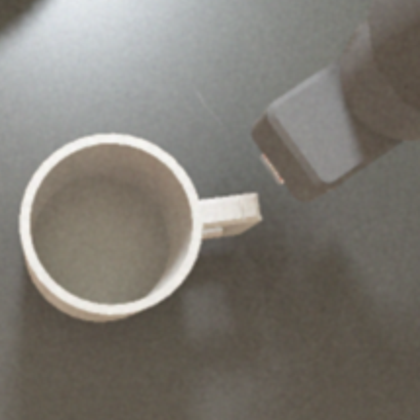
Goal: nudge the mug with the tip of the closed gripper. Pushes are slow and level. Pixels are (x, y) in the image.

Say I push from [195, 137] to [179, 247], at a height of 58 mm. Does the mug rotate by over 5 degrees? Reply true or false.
true

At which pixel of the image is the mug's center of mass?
[117, 234]

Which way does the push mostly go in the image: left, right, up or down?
down
